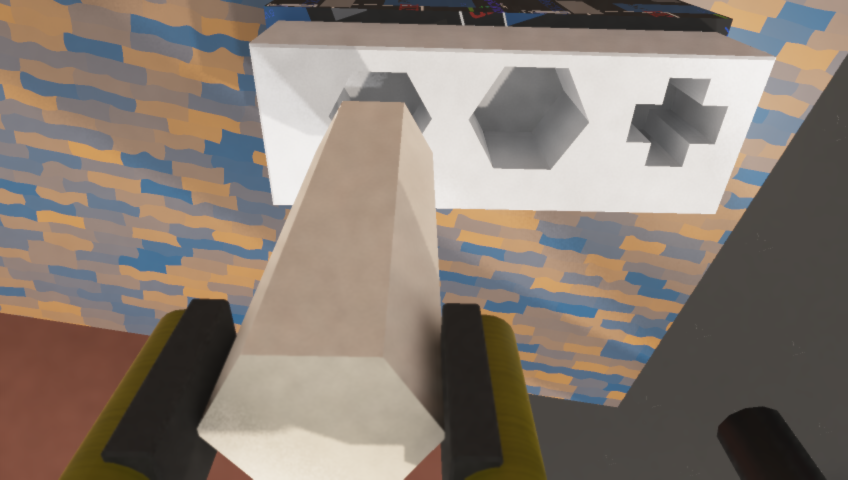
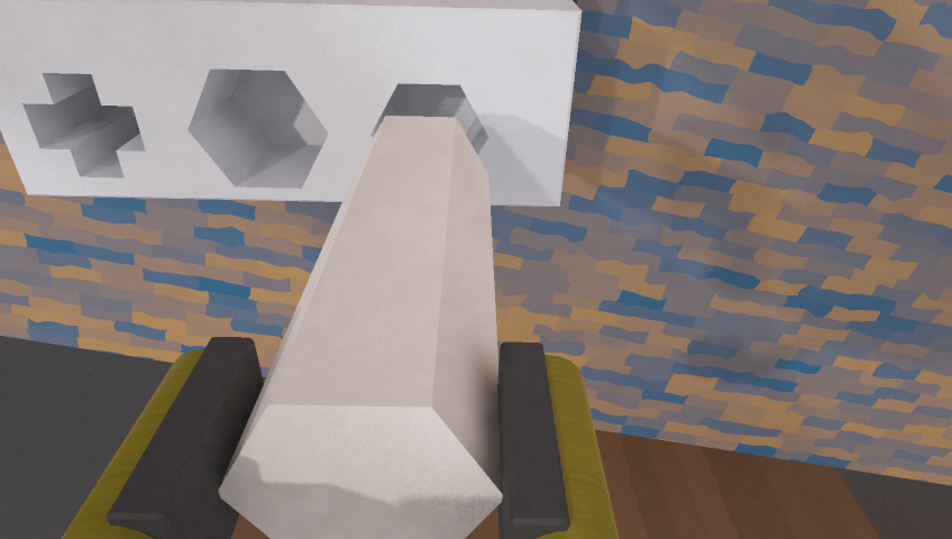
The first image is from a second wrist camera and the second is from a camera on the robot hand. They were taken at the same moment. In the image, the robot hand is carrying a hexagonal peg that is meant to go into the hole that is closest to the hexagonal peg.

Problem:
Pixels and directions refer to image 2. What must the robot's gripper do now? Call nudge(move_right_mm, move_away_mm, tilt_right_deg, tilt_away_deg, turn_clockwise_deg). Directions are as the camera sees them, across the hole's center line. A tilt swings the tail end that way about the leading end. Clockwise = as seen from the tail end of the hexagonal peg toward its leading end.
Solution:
nudge(0.3, 0.3, 0, 0, 0)
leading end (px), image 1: (374, 151)
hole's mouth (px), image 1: (380, 117)
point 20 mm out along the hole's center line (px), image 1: (376, 136)
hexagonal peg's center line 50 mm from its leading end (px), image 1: (360, 226)
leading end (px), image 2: (422, 173)
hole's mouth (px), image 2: (429, 136)
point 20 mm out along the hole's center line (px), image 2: (425, 157)
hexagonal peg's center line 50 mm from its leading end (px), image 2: (405, 259)
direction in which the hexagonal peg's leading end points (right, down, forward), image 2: [0.00, -0.54, 0.84]
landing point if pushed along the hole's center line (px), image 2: (429, 135)
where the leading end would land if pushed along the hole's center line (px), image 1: (380, 118)
